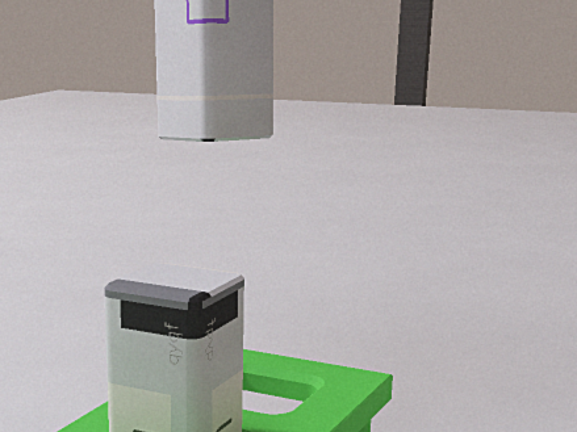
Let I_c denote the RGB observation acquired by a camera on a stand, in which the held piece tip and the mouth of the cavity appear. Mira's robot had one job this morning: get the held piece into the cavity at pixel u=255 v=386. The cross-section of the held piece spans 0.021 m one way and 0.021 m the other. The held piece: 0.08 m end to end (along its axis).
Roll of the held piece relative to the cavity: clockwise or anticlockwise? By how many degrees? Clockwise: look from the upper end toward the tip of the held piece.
25° clockwise

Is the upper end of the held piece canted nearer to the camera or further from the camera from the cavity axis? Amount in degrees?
5° further

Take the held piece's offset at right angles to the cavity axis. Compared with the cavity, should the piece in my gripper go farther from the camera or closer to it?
It should go closer to the camera.

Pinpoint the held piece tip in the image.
(215, 138)

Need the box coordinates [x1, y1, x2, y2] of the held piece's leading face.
[158, 135, 273, 142]

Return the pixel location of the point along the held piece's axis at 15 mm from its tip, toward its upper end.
(214, 73)

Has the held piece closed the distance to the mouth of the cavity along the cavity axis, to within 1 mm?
no

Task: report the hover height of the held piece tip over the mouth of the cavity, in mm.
52.2

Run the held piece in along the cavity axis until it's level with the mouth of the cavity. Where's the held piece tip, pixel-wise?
(214, 345)
